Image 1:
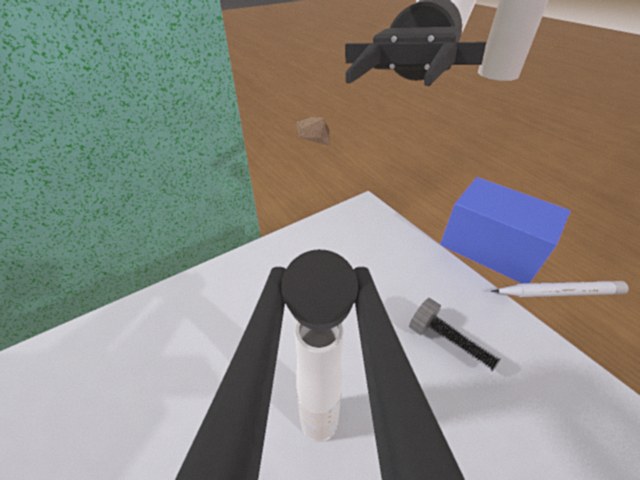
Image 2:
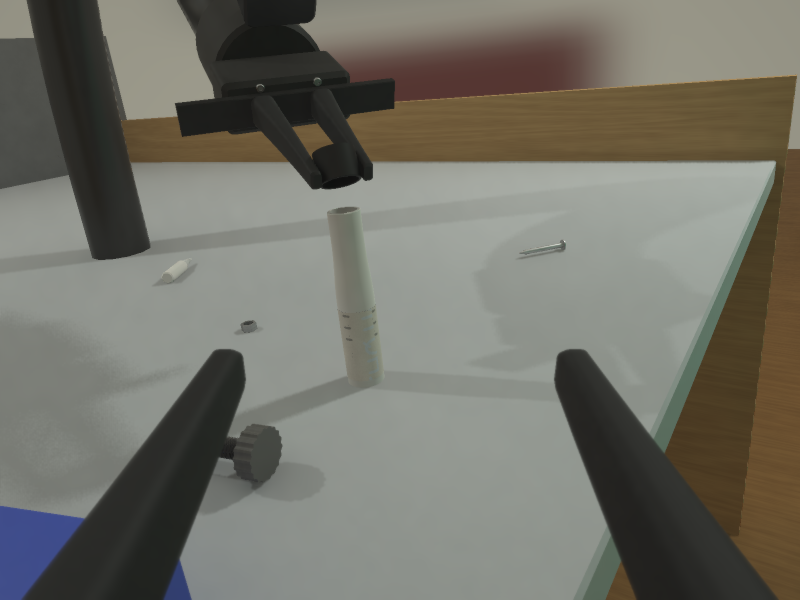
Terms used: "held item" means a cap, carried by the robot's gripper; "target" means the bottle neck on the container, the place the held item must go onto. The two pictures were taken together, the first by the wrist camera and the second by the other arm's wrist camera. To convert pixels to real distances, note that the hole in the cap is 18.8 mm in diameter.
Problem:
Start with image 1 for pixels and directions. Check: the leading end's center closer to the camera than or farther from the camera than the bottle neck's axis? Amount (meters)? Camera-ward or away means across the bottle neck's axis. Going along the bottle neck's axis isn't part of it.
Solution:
Farther, 0.003 m
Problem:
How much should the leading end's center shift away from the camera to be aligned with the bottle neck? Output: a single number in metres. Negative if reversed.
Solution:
-0.003
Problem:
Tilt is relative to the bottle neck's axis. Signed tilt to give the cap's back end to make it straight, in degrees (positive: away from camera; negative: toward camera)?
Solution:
+24.8°
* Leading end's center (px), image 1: [320, 296]
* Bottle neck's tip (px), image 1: [319, 329]
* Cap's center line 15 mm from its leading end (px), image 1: [319, 286]
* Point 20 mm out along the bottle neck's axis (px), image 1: [318, 294]
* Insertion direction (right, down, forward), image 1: [0.00, 0.71, 0.70]
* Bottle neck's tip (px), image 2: [343, 210]
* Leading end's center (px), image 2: [340, 182]
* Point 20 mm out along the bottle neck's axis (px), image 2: [338, 170]
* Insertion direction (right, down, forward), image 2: [0.10, 0.93, 0.36]
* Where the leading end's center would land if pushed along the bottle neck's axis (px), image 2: [344, 211]
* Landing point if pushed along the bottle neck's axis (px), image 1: [320, 321]
